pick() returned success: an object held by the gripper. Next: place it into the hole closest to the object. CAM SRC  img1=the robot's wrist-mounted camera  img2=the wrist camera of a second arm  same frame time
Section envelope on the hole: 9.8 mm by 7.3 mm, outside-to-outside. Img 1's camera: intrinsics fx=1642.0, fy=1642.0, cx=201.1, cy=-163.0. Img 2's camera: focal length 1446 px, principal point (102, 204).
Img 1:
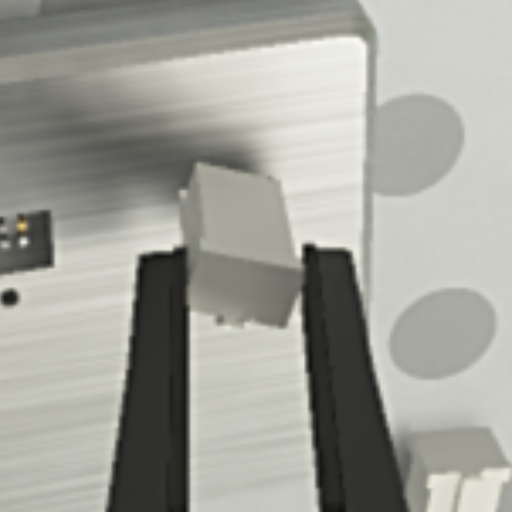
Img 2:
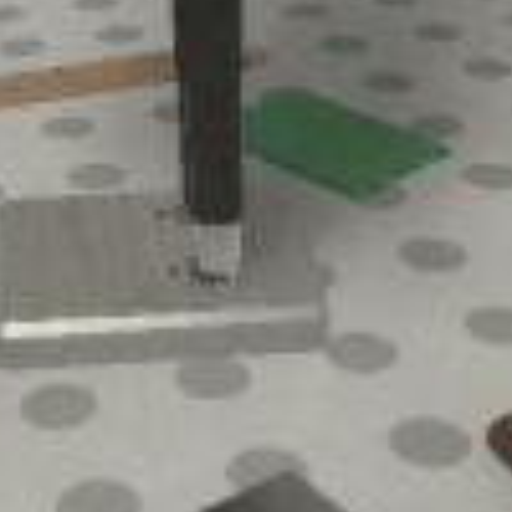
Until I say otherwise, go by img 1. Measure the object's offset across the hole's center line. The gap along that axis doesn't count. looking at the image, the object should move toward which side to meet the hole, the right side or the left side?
the left side
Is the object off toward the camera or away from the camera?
toward the camera
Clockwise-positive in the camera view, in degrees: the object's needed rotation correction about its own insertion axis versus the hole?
-18°
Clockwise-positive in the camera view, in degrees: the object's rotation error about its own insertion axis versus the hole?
18°
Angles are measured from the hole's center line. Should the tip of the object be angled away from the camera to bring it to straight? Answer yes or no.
no
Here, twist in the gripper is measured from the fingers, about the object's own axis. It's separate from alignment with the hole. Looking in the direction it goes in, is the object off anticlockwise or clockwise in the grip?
clockwise
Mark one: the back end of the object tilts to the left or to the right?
left
